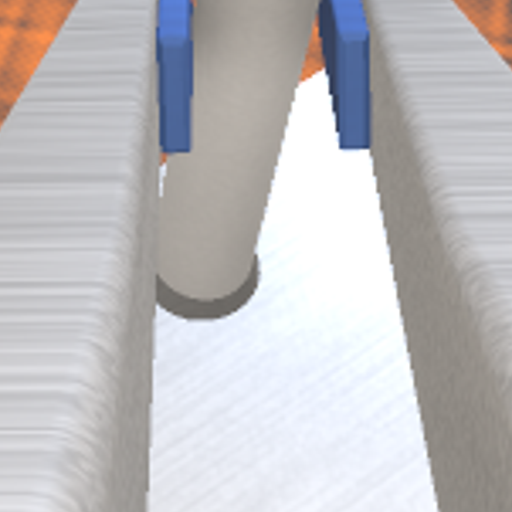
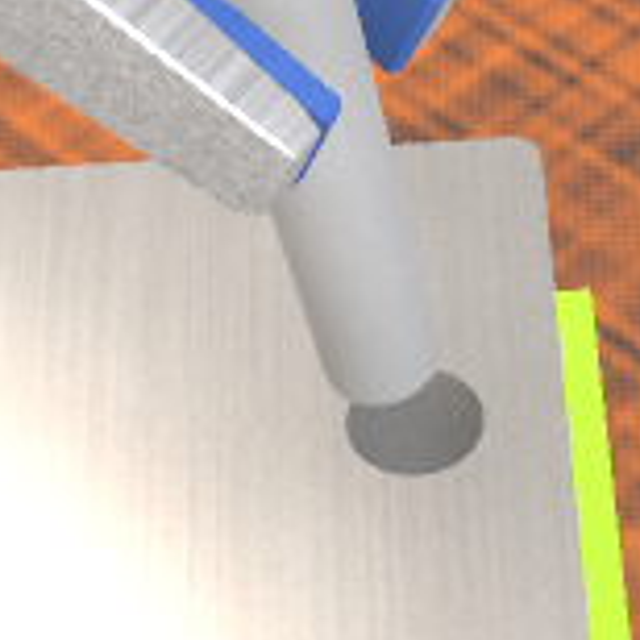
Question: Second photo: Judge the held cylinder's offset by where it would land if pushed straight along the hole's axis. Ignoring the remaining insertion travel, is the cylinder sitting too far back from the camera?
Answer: Yes.

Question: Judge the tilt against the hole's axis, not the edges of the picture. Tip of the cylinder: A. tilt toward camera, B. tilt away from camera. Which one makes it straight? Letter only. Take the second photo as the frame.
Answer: A

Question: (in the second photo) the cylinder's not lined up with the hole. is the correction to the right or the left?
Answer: to the right

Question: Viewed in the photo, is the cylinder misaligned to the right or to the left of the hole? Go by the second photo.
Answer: Left

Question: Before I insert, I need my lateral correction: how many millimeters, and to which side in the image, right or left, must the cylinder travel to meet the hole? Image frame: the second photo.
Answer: 2 mm, right

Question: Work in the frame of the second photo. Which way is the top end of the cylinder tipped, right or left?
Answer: It's tipped left.

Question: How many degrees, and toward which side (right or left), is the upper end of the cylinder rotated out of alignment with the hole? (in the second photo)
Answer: 6.9° to the left

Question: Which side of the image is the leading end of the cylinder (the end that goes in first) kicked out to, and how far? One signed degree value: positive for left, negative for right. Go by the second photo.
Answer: -6.9°
